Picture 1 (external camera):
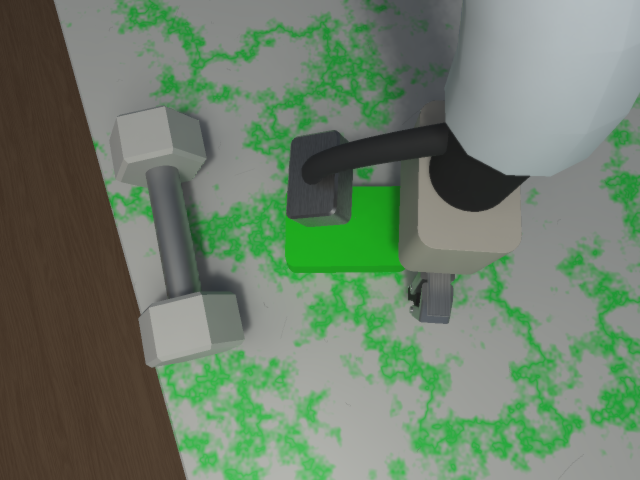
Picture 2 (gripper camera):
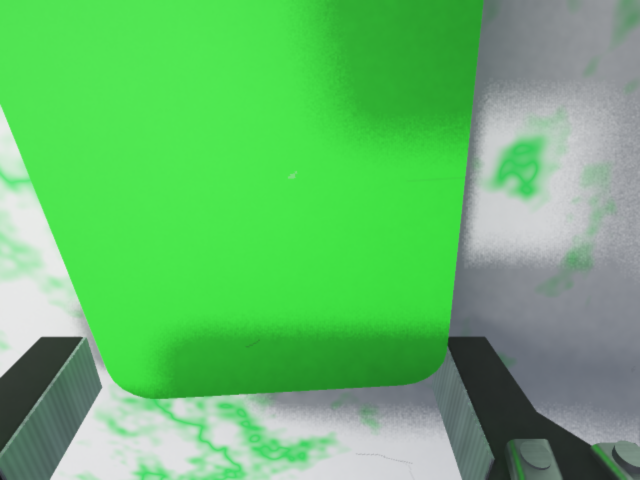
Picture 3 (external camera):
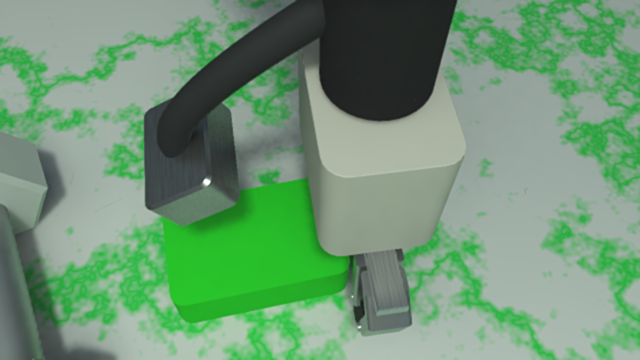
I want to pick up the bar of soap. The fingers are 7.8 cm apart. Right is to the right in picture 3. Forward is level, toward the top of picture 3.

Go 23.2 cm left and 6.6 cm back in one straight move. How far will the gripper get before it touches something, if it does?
About 5.5 cm
